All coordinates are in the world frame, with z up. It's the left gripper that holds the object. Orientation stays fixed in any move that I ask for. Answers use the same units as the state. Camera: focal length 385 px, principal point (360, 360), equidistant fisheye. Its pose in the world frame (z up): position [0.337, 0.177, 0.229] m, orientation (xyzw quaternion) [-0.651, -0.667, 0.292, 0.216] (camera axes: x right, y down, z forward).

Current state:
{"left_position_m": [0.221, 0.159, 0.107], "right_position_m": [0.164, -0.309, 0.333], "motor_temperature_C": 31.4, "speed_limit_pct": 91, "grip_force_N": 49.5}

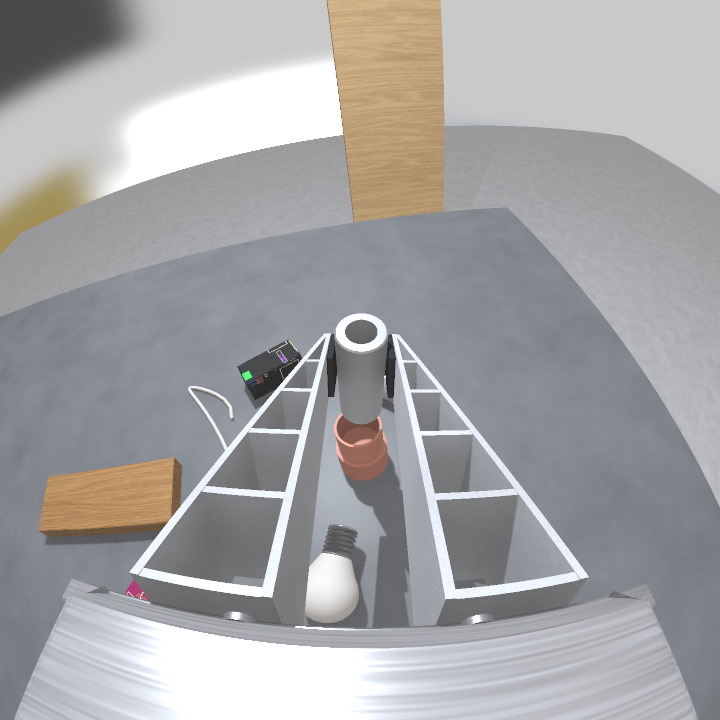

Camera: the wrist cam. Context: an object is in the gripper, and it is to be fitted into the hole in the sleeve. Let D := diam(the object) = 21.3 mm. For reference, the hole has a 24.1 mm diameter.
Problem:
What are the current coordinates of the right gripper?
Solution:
[0.164, -0.309, 0.333]
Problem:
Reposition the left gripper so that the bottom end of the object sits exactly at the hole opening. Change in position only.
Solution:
[-0.001, -0.004, -0.022]
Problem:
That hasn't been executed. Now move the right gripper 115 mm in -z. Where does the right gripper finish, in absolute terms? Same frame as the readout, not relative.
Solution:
[0.164, -0.309, 0.218]
